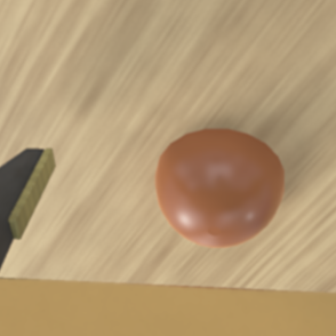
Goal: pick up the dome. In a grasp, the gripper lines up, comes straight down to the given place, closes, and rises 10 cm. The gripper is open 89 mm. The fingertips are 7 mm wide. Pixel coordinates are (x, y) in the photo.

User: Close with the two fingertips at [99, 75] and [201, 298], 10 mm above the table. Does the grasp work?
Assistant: No
